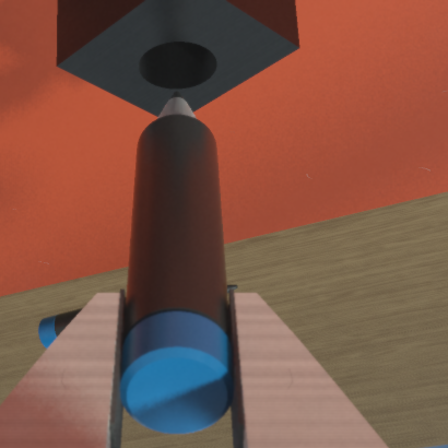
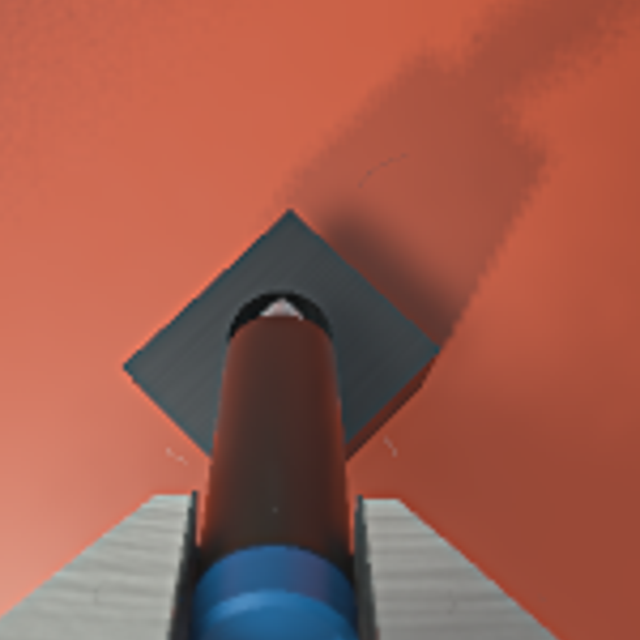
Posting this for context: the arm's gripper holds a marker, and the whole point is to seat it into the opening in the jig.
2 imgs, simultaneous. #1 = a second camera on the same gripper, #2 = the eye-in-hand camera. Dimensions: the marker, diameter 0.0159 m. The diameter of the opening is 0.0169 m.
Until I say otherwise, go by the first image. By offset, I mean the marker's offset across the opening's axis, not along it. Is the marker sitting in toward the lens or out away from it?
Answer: out
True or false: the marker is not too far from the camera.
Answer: False
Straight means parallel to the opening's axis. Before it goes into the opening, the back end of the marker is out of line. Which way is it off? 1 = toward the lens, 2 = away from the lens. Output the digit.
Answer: 1
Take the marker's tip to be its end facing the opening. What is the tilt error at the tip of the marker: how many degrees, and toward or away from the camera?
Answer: 31.8° away from the camera
